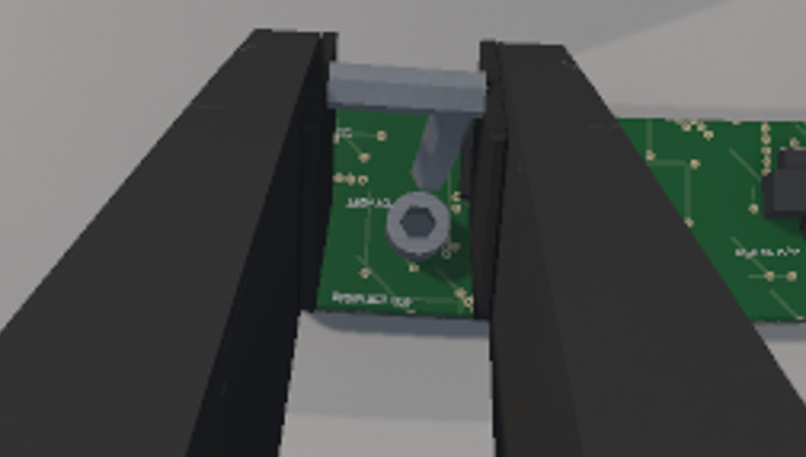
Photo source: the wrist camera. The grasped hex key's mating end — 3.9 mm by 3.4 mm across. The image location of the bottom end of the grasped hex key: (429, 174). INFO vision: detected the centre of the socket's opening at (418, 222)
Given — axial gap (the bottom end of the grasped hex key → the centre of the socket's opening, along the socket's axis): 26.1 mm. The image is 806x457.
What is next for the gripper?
It's lined up and straight, so guide it straight in.
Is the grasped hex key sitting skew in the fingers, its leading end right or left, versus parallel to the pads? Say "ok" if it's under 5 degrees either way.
ok
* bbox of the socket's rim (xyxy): [400, 206, 436, 238]
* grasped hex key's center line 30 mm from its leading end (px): (459, 95)
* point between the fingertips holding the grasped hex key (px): (404, 121)
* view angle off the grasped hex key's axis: 13.3 degrees
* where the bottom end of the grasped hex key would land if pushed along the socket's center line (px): (418, 220)
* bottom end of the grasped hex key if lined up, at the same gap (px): (429, 177)
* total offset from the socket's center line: 0.3 mm
